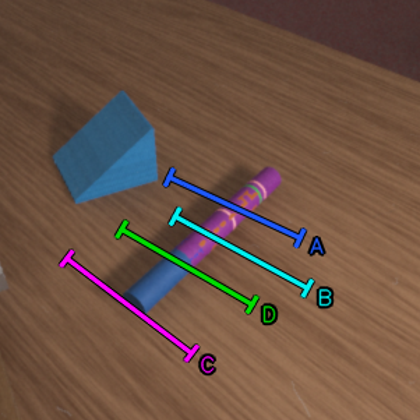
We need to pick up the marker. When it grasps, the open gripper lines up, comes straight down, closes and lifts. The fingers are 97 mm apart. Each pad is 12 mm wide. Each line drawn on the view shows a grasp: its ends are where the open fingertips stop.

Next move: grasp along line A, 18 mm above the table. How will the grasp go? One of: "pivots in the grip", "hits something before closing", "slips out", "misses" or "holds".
misses
